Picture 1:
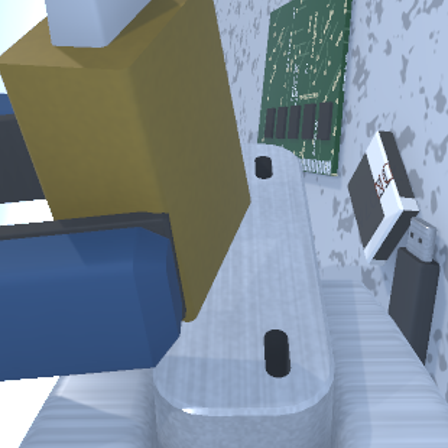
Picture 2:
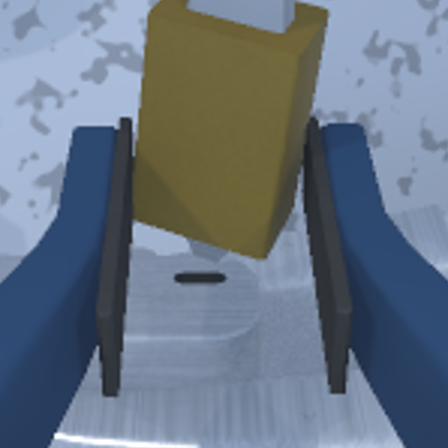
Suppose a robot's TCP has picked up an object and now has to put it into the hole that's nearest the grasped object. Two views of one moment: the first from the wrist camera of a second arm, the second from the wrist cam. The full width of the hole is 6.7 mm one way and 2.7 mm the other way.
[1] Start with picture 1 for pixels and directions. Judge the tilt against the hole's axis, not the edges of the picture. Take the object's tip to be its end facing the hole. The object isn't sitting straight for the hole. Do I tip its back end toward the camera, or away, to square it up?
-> Away

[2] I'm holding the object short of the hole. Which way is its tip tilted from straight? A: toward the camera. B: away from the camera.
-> B

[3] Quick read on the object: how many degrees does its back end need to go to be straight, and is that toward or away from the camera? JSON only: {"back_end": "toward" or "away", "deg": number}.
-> {"back_end": "away", "deg": 7}

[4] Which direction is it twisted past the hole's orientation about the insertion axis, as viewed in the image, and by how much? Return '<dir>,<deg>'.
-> clockwise,20

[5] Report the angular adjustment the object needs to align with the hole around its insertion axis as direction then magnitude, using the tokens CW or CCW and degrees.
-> CCW 20

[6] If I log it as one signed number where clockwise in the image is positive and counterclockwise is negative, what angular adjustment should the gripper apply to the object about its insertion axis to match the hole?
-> -20°

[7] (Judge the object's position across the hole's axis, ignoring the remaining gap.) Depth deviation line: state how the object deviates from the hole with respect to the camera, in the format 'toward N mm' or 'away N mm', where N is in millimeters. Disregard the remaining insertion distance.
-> toward 1 mm

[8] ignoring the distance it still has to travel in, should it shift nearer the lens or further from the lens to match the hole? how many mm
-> further from the lens, 1 mm

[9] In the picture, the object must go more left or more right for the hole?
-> More right

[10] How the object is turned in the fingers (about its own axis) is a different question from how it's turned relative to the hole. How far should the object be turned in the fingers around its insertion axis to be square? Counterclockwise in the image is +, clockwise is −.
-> 21°

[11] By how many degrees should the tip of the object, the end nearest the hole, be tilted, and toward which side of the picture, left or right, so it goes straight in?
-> 8° to the left

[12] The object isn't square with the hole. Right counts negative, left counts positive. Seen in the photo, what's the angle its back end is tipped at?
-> 8°
